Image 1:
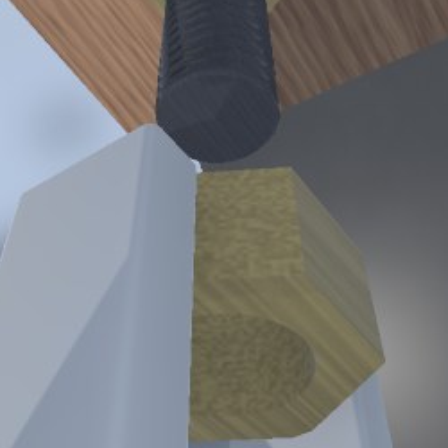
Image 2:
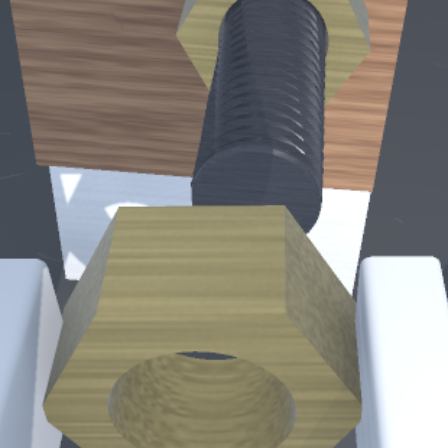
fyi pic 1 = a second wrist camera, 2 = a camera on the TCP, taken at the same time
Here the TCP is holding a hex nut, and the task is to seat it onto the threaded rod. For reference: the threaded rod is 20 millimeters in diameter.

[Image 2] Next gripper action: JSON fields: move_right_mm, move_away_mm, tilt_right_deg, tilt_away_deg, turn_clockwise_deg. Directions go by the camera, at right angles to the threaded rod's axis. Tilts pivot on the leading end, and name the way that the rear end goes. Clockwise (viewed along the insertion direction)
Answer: {"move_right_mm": 4.3, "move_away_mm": 1.3, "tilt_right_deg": -3, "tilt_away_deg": -1, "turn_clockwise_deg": 0}
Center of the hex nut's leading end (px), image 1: (224, 258)
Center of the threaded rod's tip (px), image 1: (217, 121)
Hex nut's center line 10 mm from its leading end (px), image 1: (224, 319)
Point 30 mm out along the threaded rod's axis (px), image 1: (219, 277)
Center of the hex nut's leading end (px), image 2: (211, 305)
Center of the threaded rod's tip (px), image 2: (256, 204)
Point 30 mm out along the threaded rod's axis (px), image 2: (240, 354)
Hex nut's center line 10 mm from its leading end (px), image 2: (206, 365)
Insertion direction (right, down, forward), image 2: [0.06, -0.71, 0.71]
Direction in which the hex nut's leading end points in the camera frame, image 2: [0.02, -0.72, 0.69]
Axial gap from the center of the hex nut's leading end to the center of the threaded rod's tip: 23.5 mm
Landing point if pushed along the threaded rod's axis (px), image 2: (227, 193)
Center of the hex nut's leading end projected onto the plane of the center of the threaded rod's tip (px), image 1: (221, 142)
